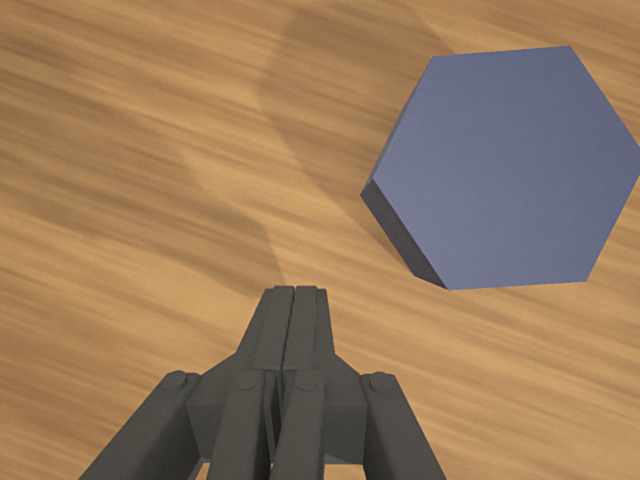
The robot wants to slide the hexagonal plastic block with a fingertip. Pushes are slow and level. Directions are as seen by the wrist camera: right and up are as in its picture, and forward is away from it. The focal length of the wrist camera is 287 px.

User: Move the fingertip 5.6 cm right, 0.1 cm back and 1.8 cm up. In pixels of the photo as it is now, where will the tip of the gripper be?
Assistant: (461, 261)

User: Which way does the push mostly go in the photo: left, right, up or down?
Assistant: right

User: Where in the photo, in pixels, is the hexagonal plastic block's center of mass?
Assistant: (479, 180)

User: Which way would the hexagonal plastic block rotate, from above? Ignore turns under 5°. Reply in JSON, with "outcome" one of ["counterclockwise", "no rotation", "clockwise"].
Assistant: {"outcome": "counterclockwise"}

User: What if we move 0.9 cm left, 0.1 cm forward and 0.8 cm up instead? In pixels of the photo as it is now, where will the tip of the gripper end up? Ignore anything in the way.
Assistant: (270, 289)

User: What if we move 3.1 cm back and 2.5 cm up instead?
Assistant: (286, 241)
